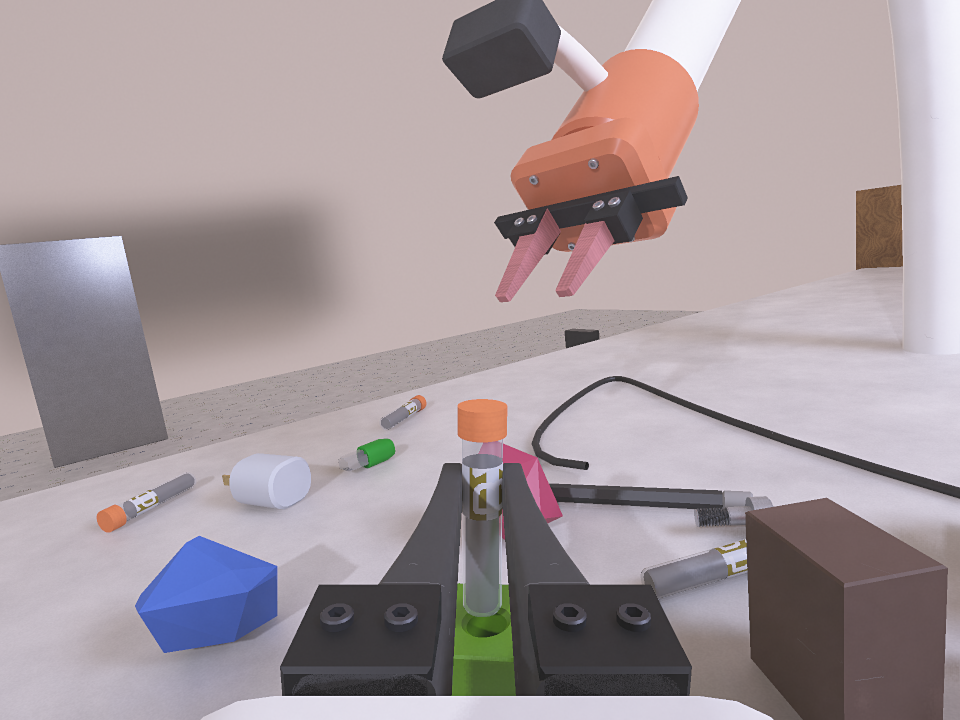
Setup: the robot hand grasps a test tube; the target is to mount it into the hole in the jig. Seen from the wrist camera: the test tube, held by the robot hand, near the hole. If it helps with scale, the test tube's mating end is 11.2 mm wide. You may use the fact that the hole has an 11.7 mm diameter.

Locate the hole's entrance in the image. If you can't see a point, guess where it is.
[486, 620]
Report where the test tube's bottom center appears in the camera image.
[482, 606]
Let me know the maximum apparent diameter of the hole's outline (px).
41
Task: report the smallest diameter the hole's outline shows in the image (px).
25
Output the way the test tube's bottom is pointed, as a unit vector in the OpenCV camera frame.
[0.00, 0.98, 0.20]
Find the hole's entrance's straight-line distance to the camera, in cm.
18.2 cm
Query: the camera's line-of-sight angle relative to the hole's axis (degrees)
55.2
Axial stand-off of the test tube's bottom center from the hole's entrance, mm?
3 mm
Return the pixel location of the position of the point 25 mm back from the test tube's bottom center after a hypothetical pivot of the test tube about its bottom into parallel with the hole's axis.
[471, 526]
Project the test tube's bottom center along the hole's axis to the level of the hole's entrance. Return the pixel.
[483, 617]
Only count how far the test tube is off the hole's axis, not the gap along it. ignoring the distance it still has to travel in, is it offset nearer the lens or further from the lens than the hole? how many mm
further from the lens, 2 mm
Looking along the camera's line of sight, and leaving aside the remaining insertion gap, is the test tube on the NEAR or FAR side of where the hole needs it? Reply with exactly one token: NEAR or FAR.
FAR
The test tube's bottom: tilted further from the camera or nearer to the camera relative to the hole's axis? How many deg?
1.0° further
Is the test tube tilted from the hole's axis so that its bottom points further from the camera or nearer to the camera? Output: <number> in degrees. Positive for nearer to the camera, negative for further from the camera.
-1.0
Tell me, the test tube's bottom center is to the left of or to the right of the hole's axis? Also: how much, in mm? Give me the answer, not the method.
1 mm left
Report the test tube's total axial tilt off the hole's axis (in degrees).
6.9
